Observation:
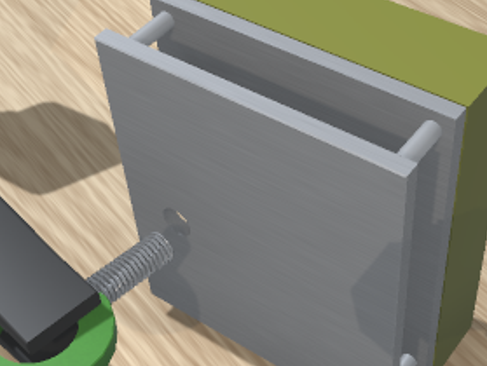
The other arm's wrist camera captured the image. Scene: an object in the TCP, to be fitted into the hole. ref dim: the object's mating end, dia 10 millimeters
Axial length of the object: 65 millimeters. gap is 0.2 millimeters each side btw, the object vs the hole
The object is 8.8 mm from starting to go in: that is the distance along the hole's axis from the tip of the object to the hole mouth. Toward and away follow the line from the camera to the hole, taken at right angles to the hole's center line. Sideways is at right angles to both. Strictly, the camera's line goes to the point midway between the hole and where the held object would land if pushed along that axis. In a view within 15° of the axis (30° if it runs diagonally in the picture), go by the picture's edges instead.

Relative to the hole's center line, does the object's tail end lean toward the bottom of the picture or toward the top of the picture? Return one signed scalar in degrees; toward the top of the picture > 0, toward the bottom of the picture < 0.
8
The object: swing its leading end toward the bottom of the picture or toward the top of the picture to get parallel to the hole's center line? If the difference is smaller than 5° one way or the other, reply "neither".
up
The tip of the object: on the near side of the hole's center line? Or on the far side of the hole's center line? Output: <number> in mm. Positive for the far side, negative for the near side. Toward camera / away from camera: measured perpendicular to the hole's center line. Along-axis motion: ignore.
-1
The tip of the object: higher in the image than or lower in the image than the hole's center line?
lower
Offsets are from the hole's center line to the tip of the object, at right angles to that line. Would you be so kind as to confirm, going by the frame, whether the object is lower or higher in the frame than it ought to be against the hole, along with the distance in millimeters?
Lower, 2 mm
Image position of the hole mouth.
(176, 222)
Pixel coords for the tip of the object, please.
(162, 245)
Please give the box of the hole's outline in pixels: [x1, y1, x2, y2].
[162, 208, 190, 236]
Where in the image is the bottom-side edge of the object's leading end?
(172, 258)
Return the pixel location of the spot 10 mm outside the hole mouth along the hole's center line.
(154, 243)
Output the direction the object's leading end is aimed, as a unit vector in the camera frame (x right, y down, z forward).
[0.68, -0.51, 0.52]
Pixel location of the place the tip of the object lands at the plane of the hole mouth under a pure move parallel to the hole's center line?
(182, 226)
